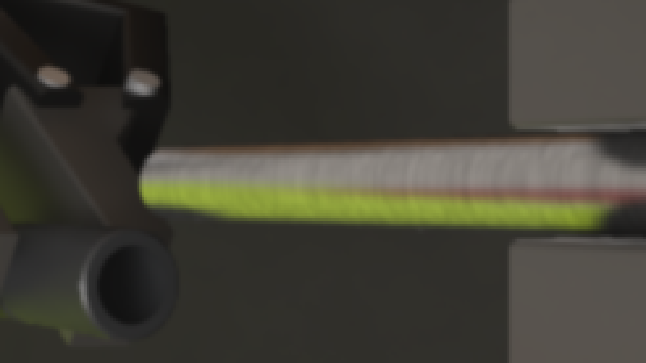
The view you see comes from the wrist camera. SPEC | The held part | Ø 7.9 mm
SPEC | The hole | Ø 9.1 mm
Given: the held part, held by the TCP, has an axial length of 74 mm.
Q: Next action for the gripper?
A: Move the held part 12 mm toward the bottom of the picture and 1 mm away from the viewer. Then guide it straight in.
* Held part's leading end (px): (170, 183)
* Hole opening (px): (132, 284)
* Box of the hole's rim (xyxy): [97, 245, 166, 324]
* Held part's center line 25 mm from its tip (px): (328, 183)
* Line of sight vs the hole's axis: 31.8°
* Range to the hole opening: 16.6 cm
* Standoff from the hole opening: 8 mm
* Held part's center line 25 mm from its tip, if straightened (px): (321, 182)
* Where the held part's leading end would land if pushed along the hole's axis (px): (131, 183)
